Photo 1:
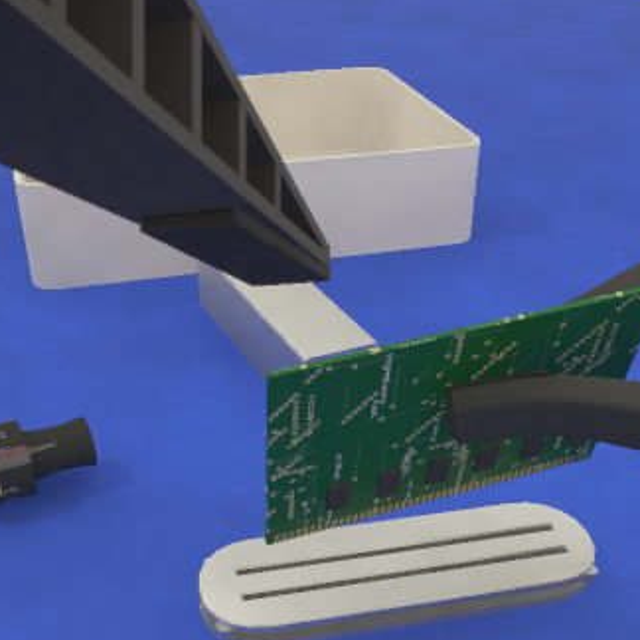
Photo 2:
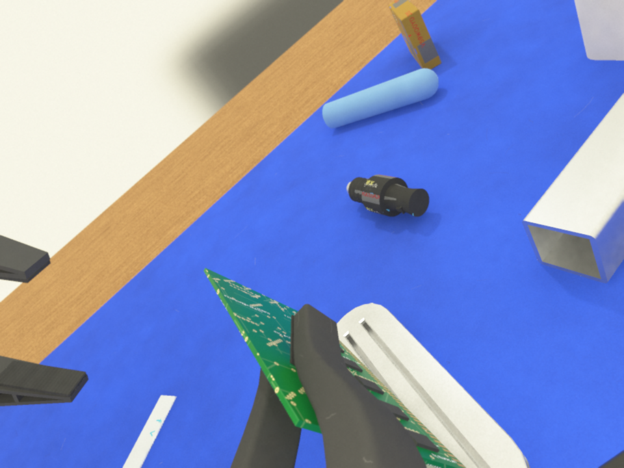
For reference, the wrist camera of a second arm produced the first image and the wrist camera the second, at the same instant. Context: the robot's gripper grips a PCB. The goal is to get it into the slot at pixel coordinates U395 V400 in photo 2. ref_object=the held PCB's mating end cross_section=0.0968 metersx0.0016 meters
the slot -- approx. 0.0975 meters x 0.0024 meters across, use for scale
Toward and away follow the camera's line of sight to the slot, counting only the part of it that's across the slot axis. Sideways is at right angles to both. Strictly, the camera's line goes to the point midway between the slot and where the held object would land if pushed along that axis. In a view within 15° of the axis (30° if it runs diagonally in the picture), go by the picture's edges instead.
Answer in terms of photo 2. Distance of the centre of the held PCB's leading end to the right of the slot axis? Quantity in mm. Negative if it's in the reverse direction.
0.2

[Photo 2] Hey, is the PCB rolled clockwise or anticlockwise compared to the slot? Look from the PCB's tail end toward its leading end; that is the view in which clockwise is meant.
anticlockwise

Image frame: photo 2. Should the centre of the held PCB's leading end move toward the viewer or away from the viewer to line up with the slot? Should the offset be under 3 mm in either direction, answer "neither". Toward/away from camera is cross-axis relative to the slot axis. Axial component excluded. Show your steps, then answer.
Photo 2: leading end at (376, 380), slot at (395, 400)
Photo 1: leading end at (433, 498), slot at (409, 571)
Let g be the gap along the axis, d the offset away from photo 2's camera, and s the offset to the right in photo 2
s ≈ 0.2 mm
In photo 2 it looks 10.0 mm out along the axis: 0.58 g + 0.82 d = 10.0
In photo 1 it looks 20.6 mm out along the axis: 0.75 g - 0.29 d + 0.59 s = 20.6
Solving: g = 25.1 mm, d = -5.6 mm
Answer: away

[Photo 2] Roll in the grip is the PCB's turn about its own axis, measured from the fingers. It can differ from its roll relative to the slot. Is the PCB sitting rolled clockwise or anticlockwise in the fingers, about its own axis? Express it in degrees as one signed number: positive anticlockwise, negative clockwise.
19

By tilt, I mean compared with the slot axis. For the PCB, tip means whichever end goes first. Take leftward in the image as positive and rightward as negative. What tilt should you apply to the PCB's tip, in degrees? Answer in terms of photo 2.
17°

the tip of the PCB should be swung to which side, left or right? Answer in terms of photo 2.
left
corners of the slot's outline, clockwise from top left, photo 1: (248, 592), (560, 546), (563, 551), (249, 598)
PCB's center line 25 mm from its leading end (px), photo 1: (447, 440)
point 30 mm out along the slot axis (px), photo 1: (416, 488)
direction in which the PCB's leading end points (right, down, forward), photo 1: [-0.04, 0.60, 0.80]
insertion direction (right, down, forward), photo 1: [0.00, 0.81, 0.59]
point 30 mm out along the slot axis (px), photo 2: (362, 365)
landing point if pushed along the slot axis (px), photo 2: (404, 408)
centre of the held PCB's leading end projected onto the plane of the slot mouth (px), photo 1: (427, 567)

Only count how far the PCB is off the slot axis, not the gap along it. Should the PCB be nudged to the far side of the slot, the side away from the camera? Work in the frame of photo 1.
No

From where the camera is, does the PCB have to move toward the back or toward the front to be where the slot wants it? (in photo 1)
front

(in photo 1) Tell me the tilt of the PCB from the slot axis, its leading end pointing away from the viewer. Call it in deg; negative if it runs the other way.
17

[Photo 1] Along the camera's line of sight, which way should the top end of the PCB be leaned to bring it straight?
Away from the camera

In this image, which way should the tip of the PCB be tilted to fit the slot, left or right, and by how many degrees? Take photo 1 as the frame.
Right, 5 degrees

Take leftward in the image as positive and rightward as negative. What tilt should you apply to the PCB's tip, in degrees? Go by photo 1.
-5°

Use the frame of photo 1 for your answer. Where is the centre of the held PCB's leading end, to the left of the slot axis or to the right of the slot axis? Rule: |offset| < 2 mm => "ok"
right
